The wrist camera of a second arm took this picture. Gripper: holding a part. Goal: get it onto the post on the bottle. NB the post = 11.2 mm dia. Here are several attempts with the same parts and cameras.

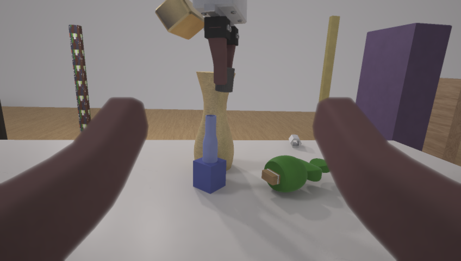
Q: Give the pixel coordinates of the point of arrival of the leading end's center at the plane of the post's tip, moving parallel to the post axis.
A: (222, 115)

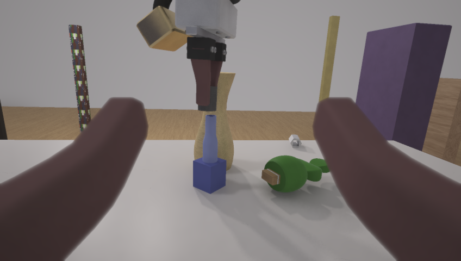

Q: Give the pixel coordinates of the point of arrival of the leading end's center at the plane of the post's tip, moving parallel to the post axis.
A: (207, 118)

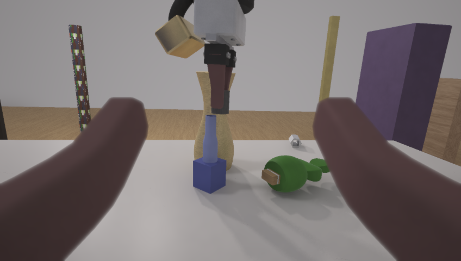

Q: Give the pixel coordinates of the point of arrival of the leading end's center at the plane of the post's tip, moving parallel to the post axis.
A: (219, 116)
